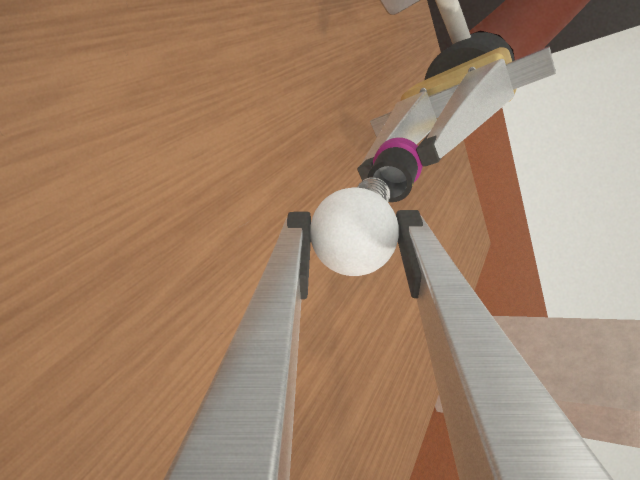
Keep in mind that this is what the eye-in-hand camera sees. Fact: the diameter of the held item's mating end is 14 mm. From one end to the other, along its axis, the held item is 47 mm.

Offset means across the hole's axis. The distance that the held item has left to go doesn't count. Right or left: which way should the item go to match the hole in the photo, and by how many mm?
Right, 4.1 mm
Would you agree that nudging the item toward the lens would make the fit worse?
No
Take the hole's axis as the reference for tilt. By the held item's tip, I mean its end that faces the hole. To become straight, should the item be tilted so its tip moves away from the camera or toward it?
It should be tilted so its tip moves toward the camera.
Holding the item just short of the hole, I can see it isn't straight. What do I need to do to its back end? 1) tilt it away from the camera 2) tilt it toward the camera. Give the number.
1
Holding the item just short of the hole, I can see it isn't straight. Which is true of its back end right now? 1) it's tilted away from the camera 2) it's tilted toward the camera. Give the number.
2
